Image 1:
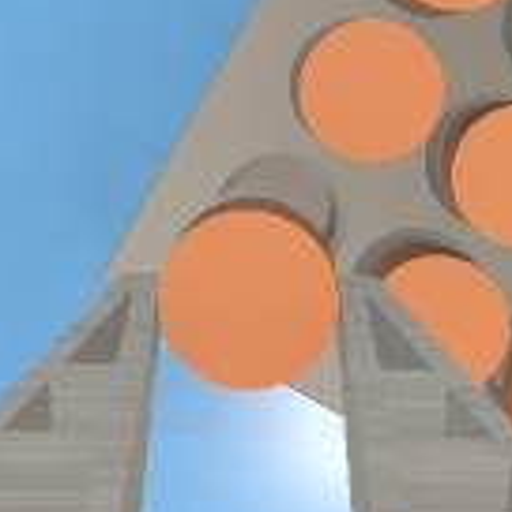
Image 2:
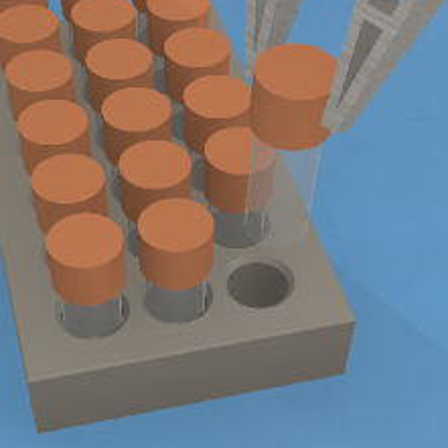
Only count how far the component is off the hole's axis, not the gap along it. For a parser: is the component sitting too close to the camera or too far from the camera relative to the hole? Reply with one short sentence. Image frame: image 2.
It is too close to the camera.

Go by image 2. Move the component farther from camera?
Yes

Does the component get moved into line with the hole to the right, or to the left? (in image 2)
left
